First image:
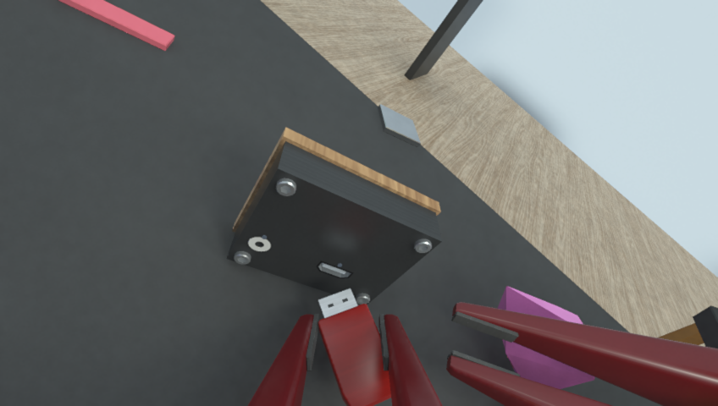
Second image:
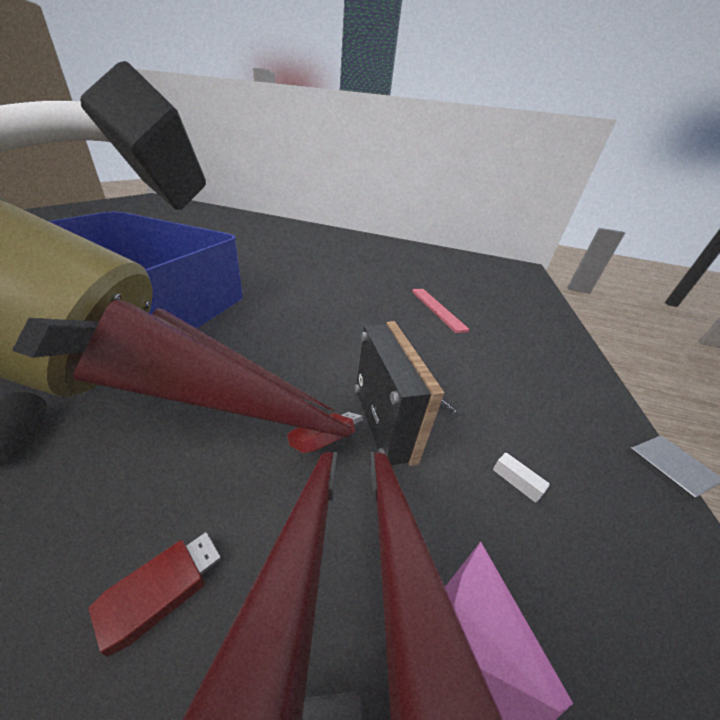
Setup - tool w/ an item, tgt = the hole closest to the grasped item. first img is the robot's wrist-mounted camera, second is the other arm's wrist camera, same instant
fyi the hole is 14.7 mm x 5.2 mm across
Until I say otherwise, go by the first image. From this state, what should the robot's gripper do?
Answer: Tilt the item's tail end 23 degrees to the left and 6 degrees toward the viewer, pivoting on its leading end. Roll it 31 degrees clockwise, as seen from its tail end. Shift the item 1 mm to the left. Then slide it straight in.
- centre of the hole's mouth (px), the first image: [333, 271]
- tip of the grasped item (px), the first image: [334, 296]
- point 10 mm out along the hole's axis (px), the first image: [332, 290]
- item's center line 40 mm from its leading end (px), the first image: [373, 394]
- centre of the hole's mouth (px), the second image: [374, 414]
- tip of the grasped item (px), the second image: [356, 417]
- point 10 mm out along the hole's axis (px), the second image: [359, 416]
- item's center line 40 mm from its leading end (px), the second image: [299, 441]
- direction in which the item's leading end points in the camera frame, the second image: [0.77, -0.22, 0.60]
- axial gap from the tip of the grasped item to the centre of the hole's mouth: 13 mm
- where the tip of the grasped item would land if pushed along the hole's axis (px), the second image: [375, 414]
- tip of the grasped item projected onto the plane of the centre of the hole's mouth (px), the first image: [336, 270]
